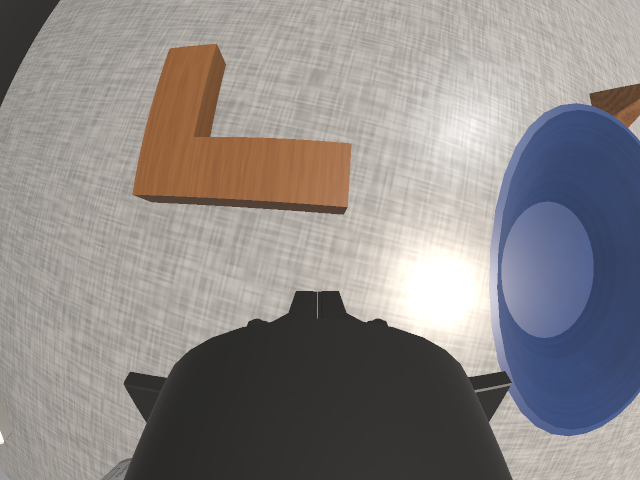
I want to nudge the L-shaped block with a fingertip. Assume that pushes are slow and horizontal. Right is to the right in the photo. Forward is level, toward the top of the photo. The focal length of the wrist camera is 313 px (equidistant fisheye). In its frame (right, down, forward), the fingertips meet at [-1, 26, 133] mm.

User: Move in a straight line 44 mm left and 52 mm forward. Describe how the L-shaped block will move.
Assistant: It slides along with almost no turn.

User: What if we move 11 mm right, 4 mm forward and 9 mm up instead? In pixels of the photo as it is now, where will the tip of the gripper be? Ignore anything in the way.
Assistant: [344, 293]

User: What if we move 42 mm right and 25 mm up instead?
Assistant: [431, 305]

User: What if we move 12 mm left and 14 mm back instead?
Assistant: [290, 331]
